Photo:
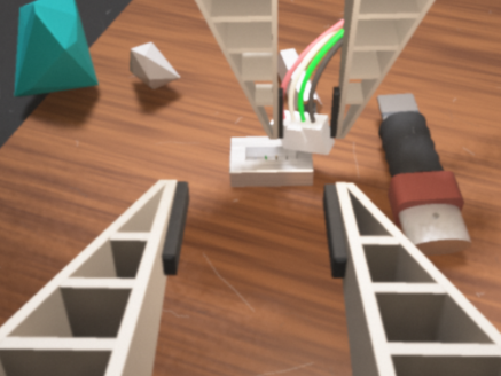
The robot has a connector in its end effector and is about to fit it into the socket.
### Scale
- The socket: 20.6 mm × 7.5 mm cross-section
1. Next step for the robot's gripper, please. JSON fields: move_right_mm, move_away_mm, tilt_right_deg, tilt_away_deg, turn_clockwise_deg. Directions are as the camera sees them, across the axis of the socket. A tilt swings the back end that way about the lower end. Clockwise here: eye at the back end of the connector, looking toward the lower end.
{"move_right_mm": -14.9, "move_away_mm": -1.1, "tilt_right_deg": 18, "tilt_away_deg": 1, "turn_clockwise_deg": -28}
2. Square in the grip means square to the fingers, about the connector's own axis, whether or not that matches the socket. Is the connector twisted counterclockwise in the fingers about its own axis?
No
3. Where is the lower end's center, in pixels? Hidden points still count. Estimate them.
(309, 145)
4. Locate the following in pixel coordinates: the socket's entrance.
(271, 153)
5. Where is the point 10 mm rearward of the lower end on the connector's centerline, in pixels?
(301, 128)
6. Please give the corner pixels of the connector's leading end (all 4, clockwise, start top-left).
(290, 136), (335, 142), (328, 155), (283, 149)
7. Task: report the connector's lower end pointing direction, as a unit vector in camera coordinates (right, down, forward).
[0.33, 0.58, 0.74]
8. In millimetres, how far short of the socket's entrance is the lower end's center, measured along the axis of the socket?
3.2 mm
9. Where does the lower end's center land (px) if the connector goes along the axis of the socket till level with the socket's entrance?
(308, 151)
